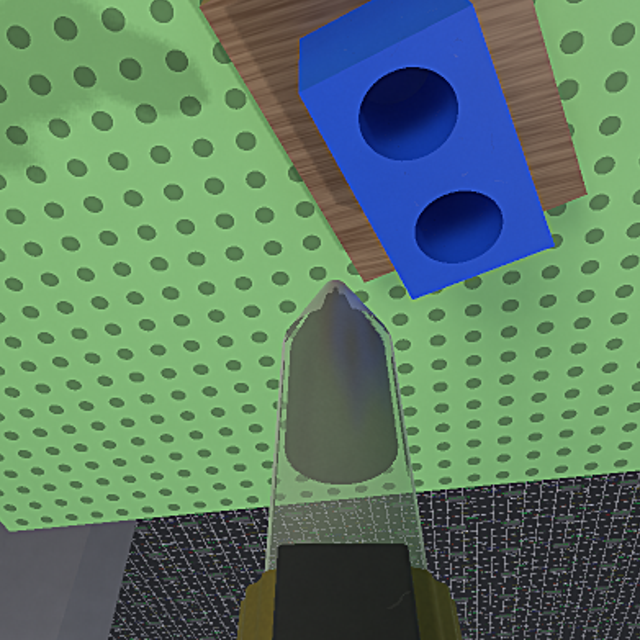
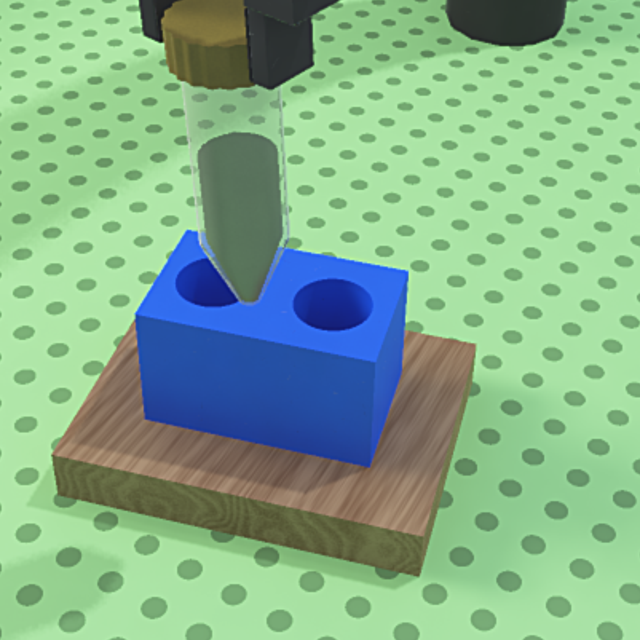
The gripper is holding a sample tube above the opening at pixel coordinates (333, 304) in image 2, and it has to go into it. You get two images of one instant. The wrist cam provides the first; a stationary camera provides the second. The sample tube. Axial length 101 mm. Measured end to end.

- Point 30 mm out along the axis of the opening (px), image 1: (480, 286)
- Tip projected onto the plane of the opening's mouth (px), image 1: (331, 233)
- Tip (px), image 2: (250, 298)

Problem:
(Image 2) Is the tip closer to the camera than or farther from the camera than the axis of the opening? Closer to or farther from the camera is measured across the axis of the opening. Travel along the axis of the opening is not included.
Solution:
Closer

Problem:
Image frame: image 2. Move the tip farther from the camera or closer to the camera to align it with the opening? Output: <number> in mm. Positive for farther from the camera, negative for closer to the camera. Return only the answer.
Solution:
31.1
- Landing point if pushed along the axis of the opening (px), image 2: (251, 364)
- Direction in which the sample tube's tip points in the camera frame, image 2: [0.00, 0.81, 0.59]

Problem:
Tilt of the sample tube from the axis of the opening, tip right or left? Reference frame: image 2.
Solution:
Right
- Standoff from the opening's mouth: 29.1 mm
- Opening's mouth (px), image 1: (458, 228)

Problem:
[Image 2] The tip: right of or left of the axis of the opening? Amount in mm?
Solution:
28.1 mm left

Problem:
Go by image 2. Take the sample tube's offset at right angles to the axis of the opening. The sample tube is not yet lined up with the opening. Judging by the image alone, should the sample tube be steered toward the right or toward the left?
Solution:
Toward the right
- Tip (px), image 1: (335, 289)
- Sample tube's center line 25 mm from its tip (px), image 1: (337, 348)
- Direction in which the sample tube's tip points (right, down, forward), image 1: [0.02, -0.55, 0.84]
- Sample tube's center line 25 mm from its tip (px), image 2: (244, 236)

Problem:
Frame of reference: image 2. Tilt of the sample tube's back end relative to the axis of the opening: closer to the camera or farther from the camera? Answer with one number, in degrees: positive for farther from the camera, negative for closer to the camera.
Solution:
1
